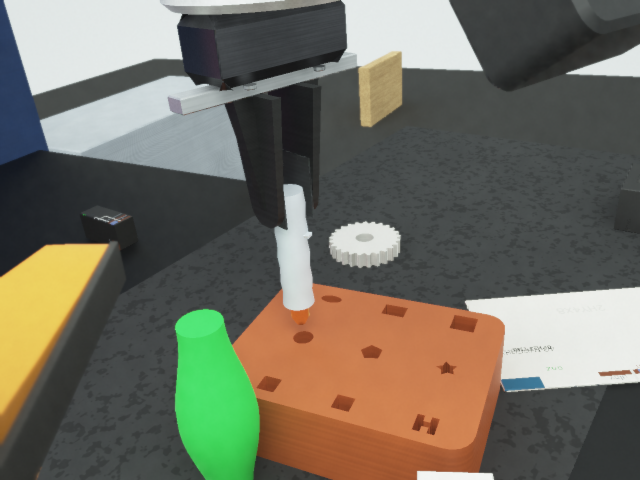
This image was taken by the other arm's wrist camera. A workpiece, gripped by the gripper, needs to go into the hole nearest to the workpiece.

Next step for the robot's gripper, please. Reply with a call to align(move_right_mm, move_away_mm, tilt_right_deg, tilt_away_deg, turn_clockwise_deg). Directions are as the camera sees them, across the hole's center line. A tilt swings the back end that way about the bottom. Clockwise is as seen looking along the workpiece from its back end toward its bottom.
align(0.3, -0.3, 0, 0, 0)
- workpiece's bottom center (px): (301, 322)
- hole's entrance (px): (303, 337)
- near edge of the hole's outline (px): (303, 343)
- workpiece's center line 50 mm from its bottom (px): (291, 229)
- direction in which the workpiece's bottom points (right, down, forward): [0.07, 0.88, 0.47]
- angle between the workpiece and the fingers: 0.0°

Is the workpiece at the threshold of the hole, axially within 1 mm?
no
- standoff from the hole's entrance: 8.7 mm
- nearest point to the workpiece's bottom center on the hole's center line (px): (301, 322)
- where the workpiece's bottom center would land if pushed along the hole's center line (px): (302, 337)
